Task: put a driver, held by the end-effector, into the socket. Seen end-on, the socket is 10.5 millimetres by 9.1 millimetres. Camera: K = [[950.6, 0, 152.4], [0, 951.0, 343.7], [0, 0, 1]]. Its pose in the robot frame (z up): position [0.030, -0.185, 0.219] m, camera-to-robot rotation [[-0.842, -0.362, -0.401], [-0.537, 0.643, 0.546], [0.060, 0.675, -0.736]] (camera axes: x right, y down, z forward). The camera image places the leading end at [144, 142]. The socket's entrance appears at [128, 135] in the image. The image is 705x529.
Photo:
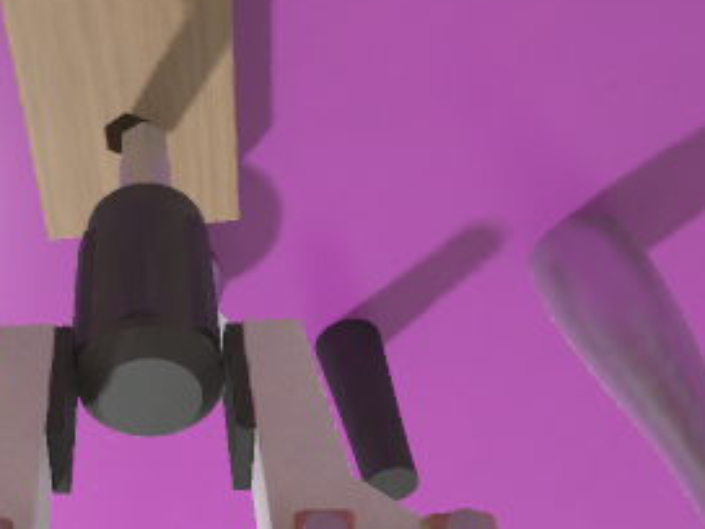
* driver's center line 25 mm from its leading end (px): [145, 209]
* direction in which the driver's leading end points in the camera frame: [-0.02, -0.63, 0.78]
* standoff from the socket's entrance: 0.3 cm
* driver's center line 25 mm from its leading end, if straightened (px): [151, 216]
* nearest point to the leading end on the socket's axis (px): [129, 144]
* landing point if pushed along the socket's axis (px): [143, 133]
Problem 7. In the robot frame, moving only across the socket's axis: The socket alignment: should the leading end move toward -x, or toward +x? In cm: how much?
+x, 0.2 cm
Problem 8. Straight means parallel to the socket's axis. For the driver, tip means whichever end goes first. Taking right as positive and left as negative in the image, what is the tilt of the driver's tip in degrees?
2°
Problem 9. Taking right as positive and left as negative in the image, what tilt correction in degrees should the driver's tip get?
-2°
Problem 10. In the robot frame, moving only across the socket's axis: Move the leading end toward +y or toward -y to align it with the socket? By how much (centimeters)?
+y, 0.2 cm
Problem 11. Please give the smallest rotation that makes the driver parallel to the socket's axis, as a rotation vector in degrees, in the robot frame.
[-2, -4, 0]
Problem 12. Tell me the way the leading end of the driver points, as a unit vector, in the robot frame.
[-0.07, 0.03, -1.00]
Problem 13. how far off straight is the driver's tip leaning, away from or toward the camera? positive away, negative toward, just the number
+4°
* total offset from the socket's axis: 0.3 cm
